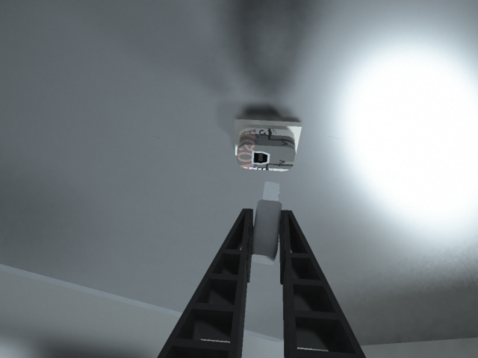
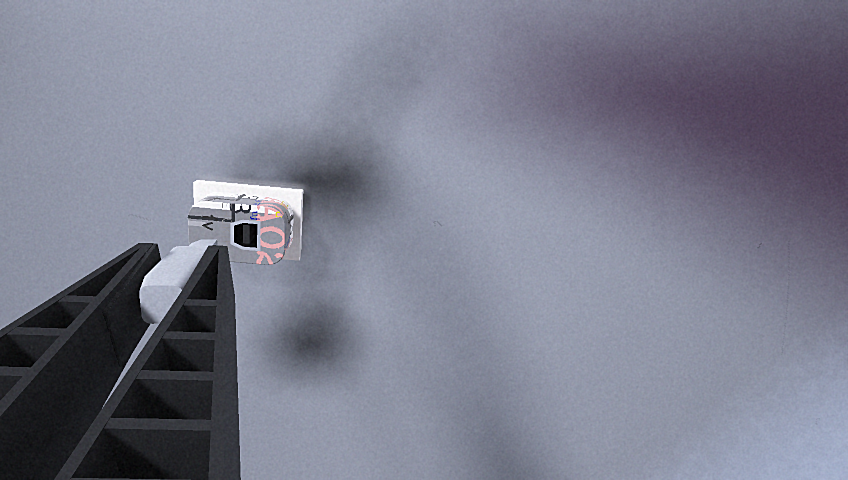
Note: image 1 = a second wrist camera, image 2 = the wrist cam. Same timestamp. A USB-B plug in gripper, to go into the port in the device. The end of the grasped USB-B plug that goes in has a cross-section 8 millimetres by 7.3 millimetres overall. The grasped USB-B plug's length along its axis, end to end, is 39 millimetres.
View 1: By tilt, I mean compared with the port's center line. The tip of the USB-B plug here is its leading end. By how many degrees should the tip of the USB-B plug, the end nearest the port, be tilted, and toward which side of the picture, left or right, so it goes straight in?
5° to the left

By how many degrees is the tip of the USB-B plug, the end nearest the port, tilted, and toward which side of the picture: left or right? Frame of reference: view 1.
5° to the right

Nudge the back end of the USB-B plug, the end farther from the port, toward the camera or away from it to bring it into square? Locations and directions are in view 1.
Toward the camera

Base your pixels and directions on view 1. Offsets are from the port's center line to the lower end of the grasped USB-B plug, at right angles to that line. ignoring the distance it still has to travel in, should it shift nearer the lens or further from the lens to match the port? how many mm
nearer the lens, 0.6 mm

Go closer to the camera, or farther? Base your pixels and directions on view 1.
Closer.

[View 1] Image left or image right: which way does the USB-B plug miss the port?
Image right

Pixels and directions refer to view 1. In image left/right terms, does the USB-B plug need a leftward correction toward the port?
Yes

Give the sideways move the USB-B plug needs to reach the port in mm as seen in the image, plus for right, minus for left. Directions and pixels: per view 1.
-6.6 mm
